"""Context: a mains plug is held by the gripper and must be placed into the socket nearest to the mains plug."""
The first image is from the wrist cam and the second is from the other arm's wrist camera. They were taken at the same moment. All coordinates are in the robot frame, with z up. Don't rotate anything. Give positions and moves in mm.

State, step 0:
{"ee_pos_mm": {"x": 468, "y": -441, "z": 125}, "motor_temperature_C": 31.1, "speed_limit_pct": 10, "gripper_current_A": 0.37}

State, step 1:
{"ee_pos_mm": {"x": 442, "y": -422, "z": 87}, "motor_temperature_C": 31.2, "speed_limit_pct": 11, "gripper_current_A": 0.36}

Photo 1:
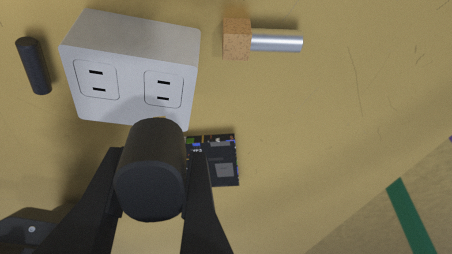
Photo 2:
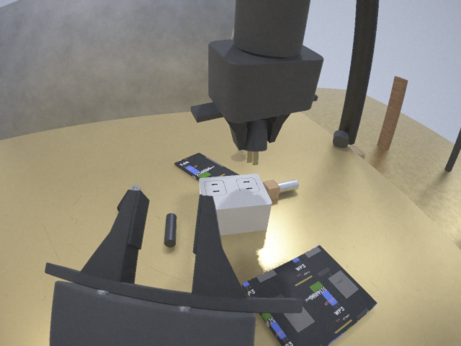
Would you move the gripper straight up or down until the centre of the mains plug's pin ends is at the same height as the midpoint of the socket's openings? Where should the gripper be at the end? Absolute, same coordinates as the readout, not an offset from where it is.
{"x": 442, "y": -422, "z": 60}
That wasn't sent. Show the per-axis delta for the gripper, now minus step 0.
{"x": -26, "y": 19, "z": -38}
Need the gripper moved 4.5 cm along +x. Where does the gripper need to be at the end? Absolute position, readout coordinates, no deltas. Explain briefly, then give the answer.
Now at {"x": 442, "y": -422, "z": 87}
Move by {"x": 45, "y": 0, "z": 0}
x: 442 + 45 = 487
y: -422 + 0 = -422
z: 87 + 0 = 87
Answer: {"x": 487, "y": -422, "z": 87}
